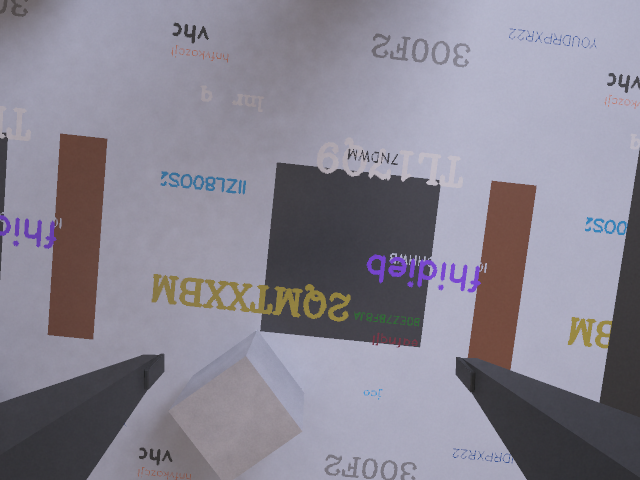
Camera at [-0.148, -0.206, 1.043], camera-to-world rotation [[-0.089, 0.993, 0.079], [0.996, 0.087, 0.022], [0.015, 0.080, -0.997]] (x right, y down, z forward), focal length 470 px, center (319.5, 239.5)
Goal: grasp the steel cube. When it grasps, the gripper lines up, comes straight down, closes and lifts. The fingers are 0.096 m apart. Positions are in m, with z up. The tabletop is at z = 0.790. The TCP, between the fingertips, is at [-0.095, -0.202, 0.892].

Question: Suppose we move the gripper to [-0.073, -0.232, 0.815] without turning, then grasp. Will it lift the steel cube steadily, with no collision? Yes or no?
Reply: No

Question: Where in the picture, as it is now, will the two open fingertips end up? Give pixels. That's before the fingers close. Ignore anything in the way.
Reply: [149, 347] and [343, 349]

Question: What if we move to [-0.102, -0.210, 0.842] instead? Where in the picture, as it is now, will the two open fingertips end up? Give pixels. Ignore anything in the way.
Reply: [182, 305] and [402, 308]

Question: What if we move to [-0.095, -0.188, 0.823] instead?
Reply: [239, 315] and [440, 317]

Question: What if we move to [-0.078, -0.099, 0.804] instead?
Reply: [413, 353] and [594, 355]

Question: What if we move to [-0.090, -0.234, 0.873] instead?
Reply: [93, 350] and [354, 353]

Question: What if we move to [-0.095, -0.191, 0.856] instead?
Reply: [219, 333] and [454, 336]

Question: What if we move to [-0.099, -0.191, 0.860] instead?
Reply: [218, 327] and [459, 330]
